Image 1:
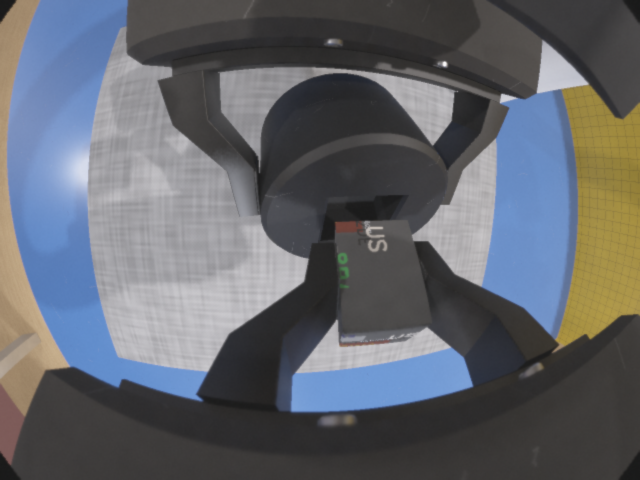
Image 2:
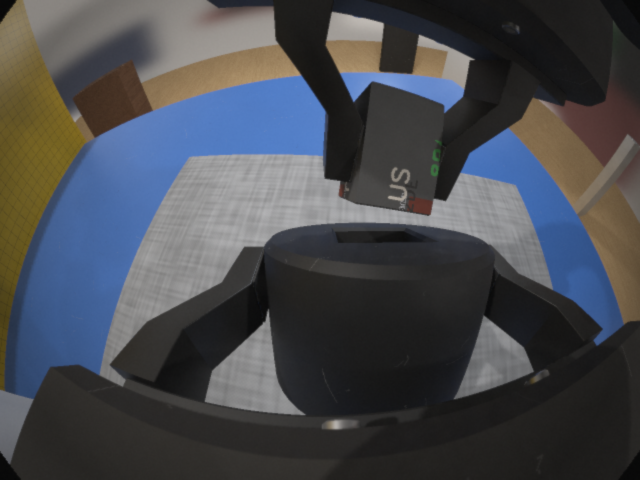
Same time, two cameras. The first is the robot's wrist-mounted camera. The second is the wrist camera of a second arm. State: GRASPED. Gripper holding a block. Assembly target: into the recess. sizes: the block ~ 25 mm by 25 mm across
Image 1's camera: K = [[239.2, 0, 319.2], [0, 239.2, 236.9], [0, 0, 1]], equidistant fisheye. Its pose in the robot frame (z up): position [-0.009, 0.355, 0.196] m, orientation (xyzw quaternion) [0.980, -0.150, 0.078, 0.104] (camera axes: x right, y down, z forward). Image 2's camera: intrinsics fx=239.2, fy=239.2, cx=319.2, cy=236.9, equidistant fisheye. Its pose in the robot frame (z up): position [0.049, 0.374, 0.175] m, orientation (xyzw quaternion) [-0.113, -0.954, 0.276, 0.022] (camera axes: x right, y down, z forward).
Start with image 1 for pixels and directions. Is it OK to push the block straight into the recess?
No. Swing the block's back end 6° to the right and 6° away from the viewer, pivoting on its leading end. Turn it 8° clockwise, as seen from its back end. Move the block 2 mm away from the viewer. Then guide it straight in.

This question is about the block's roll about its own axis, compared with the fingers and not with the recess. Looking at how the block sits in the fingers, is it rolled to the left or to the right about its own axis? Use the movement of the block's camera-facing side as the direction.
Left
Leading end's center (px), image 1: (367, 240)
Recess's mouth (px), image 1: (360, 221)
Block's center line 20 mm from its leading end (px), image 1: (374, 289)
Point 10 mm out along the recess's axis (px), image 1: (366, 243)
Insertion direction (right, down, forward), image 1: [-0.16, -0.85, 0.51]
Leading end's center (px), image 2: (380, 205)
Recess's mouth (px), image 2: (378, 233)
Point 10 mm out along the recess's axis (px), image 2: (378, 205)
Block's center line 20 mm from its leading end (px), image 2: (389, 147)
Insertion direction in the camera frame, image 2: [0.01, 0.98, 0.17]
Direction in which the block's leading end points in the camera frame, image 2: [-0.14, 0.96, 0.23]
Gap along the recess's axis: 10 mm
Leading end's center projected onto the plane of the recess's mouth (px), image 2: (379, 234)
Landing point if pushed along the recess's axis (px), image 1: (361, 219)

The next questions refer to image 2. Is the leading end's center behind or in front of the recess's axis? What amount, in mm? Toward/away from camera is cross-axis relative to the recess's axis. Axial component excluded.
In front, 2 mm

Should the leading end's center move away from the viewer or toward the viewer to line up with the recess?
Away
